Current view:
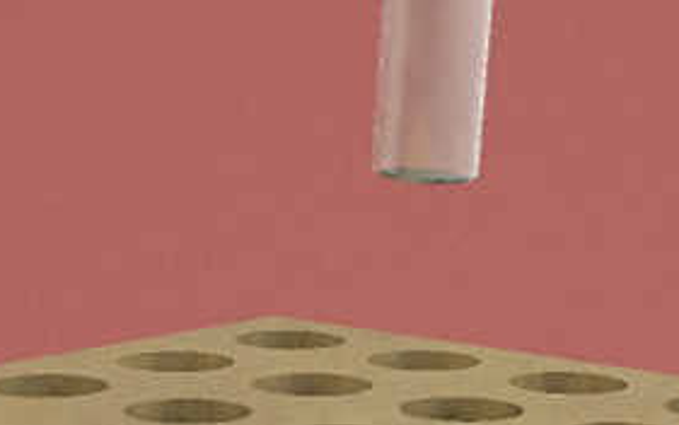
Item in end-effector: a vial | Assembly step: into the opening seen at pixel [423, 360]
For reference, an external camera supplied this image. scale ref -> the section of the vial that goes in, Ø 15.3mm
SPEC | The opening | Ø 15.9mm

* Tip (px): (424, 176)
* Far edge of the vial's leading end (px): (424, 168)
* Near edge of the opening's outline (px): (423, 371)
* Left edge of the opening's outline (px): (365, 359)
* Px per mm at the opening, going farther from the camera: 1.3
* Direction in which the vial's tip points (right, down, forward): [-0.09, 0.93, 0.37]
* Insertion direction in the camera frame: [-0.03, 0.95, 0.31]
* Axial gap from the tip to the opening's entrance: 22 mm
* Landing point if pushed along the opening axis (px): (421, 324)

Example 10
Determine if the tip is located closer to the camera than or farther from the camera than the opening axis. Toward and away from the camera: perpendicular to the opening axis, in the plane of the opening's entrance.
Farther

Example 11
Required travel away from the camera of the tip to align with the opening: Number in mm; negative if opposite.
-30

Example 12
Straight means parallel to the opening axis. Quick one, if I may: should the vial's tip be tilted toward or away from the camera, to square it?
Toward

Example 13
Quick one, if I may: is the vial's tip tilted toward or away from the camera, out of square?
Away

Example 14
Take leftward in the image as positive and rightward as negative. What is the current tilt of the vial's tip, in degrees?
4°
